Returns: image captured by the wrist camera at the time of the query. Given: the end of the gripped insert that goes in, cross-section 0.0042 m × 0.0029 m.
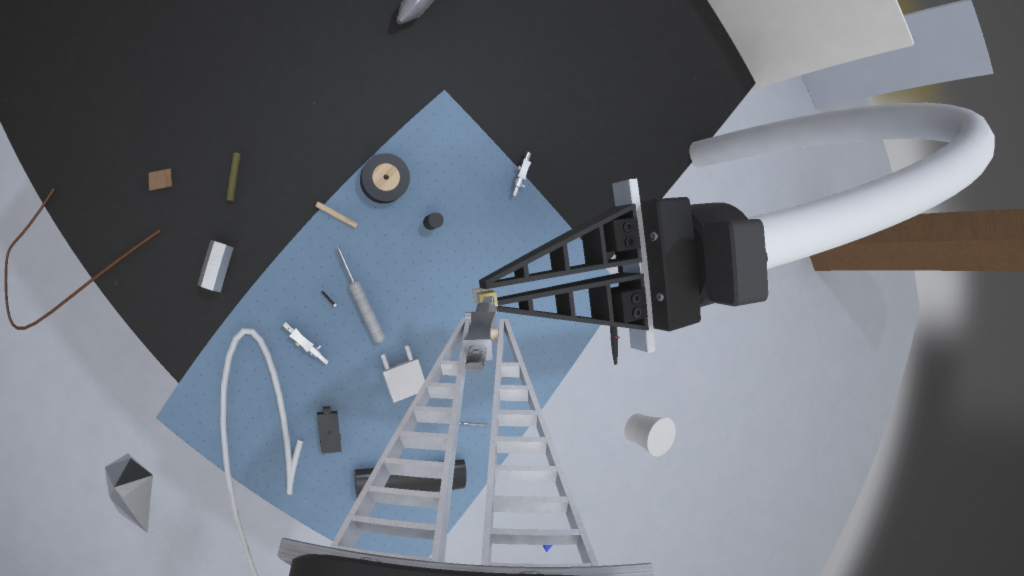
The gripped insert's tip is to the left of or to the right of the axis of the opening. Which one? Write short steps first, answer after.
Tip at (488, 299), opening at (488, 300)
Gap along the axis ≈ 9.1 mm
Pushed straight in, it lands at (485, 297)
Its miss has a component of 3.1 px left
Scale that way ≈ 2.23 px/mm
Offset = 3.1 / 2.23 = 1.4 mm
Answer: left

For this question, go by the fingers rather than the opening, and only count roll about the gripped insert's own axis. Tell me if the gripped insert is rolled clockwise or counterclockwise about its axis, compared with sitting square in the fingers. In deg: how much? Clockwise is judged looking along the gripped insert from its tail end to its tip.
counterclockwise, 3°

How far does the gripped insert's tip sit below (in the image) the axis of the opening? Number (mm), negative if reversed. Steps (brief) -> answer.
Tip at (488, 299), opening at (488, 300)
Gap along the axis ≈ 9.1 mm
Pushed straight in, it lands at (485, 297)
Its miss has a component of 3.5 px toward the top of the picture
Scale that way ≈ 2.25 px/mm
Offset = 3.5 / 2.25 = 1.6 mm
Answer: -1.6

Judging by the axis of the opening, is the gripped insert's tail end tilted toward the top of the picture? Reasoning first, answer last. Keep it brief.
Tip at (488, 299)
50 mm back along its center line: (475, 360)
If it were straight, that would be at (512, 316)
The difference has a component of 44.4 px toward the bottom of the picture
At about 3.07 px/mm, that's 44.4 / 3.07 = 14.5 mm
Its tail end leans asin(14.5 / 50) = 17° that way, so its tip points toward the top of the picture
Answer: no

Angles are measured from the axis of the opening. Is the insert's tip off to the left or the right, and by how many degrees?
The right, 13°

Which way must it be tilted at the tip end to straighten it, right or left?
left

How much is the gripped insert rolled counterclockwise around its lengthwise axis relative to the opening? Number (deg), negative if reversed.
-4
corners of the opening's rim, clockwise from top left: (482, 297), (493, 295), (494, 303), (483, 305)
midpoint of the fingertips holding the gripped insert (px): (485, 323)
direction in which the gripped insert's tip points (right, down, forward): [0.03, -0.38, 0.92]
